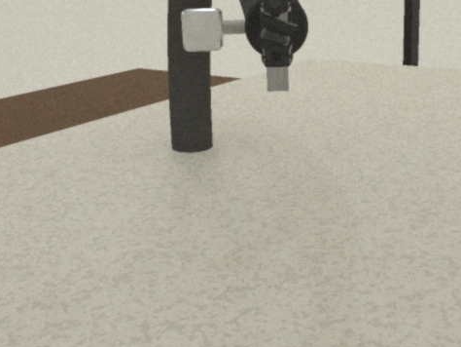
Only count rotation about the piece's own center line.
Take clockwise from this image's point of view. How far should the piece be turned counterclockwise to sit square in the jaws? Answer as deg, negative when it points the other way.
+19.3
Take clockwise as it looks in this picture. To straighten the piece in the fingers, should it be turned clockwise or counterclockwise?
counterclockwise
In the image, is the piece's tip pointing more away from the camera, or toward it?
toward
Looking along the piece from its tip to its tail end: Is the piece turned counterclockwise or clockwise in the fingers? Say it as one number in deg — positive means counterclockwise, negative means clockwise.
-19.3
